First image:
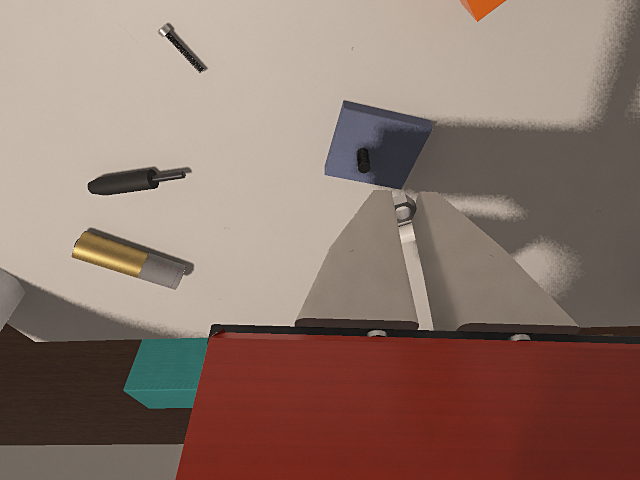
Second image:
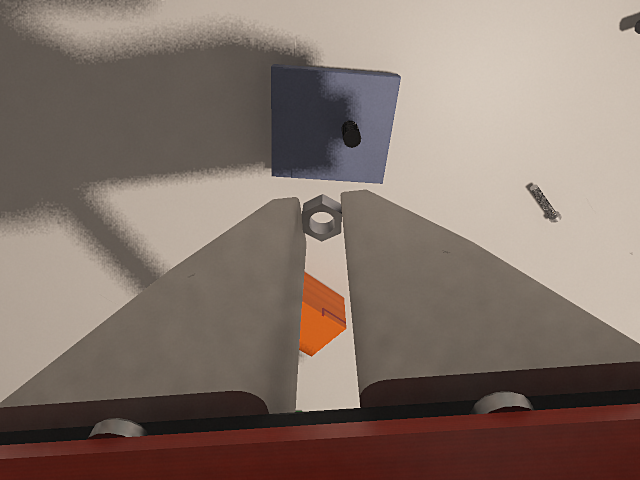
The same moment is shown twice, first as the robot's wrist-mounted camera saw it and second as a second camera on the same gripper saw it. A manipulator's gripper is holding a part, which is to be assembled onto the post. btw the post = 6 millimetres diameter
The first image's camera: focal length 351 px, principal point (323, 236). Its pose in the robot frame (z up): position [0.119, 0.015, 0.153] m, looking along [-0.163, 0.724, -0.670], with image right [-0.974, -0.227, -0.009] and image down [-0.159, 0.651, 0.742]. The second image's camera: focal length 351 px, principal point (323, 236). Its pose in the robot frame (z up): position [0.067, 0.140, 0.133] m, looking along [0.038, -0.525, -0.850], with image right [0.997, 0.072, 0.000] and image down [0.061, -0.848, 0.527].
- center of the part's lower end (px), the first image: (399, 204)
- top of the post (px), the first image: (364, 168)
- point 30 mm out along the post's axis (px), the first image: (369, 213)
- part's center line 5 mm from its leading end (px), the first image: (402, 212)
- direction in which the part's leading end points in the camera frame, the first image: [-0.02, -0.71, 0.71]
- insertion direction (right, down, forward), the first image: [0.01, -0.74, 0.67]
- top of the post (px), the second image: (352, 139)
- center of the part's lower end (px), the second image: (322, 212)
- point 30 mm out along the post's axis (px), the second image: (360, 174)
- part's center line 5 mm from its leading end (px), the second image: (321, 223)
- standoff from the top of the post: 33 mm
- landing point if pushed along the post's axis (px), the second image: (322, 166)
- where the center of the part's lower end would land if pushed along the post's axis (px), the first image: (389, 154)
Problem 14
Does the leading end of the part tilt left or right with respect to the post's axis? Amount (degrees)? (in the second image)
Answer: 1.8 degrees right
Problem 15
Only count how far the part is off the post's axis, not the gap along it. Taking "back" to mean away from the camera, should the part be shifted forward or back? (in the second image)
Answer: forward
